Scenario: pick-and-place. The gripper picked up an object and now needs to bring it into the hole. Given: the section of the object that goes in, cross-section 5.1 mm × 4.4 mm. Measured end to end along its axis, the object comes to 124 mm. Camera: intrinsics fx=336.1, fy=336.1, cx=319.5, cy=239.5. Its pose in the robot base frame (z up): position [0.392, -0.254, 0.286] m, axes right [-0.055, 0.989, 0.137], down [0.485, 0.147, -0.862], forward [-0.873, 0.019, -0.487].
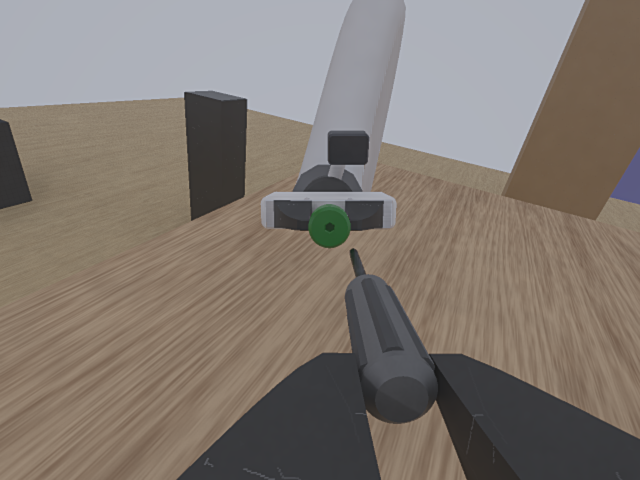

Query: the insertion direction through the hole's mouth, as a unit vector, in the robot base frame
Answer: [-0.96, 0.00, -0.29]
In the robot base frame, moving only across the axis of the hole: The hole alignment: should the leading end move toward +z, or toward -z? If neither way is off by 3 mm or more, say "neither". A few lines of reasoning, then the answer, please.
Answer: Move to the right ≈ -13.4 mm, along [-0.04, 0.99, 0.14]
Move toward the bottom of the picture ≈ -11.8 mm, along [0.28, 0.15, -0.95]
z: -13.4 × 0.14 + -11.8 × -0.95 = 9.3 mm
Answer: +z
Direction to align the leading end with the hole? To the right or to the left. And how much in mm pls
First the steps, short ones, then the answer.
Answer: Leading end at (353, 252), hole at (329, 227)
Gap along the axis ≈ 12.5 mm
Pushed straight in, it lands at (351, 246)
Its miss has a component of 22.1 px to the right
Scale that way ≈ 1.65 px/mm
Offset = 22.1 / 1.65 = 13.4 mm
Answer: Left, 13.4 mm
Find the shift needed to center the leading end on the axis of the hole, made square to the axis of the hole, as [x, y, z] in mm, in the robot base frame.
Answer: [-2.8, -15.0, 9.3]
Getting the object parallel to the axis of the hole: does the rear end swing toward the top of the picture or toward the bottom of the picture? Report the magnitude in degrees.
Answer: 0°
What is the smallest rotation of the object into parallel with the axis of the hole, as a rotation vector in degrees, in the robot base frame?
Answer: [0, 0, 0]
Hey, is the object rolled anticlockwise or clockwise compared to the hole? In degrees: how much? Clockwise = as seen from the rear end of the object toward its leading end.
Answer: Hard to tell from this view: probably between 7° clockwise and 22° anticlockwise. I'd look again from closer, or from another side.
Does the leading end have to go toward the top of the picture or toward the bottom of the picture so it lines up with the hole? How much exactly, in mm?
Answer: Up, 11.8 mm
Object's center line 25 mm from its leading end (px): (357, 264)
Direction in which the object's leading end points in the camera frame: [0.01, -0.22, 0.98]
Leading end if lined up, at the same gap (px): (329, 231)
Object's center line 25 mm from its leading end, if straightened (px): (357, 264)
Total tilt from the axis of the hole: 0°
